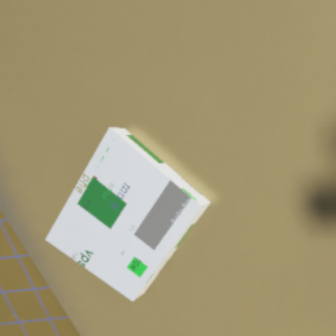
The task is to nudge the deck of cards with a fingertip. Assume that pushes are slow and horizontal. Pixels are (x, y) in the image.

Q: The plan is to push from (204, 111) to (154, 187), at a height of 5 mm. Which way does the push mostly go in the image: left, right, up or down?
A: down

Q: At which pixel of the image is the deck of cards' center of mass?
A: (129, 220)

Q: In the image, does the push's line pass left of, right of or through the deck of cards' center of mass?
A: Through it

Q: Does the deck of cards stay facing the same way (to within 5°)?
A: Yes
